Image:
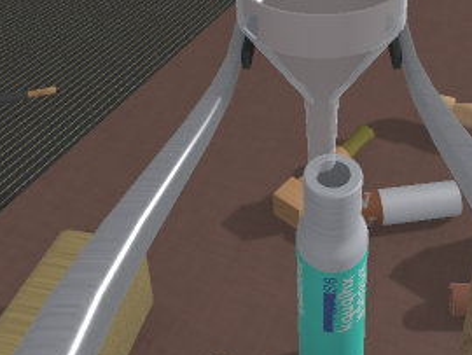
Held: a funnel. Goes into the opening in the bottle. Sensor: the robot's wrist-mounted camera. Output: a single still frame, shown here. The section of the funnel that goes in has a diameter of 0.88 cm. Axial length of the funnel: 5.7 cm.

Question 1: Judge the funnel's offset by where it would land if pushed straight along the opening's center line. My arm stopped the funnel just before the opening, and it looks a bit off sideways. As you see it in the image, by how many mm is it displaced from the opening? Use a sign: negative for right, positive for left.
+3.1 mm
